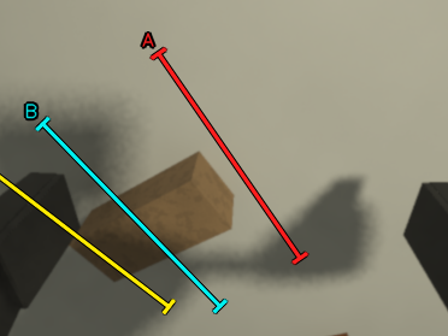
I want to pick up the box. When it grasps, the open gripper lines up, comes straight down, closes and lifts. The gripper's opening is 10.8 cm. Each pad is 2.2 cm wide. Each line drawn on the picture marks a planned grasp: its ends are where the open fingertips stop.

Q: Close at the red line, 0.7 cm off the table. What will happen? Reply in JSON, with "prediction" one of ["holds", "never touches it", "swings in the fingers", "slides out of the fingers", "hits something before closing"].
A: {"prediction": "slides out of the fingers"}
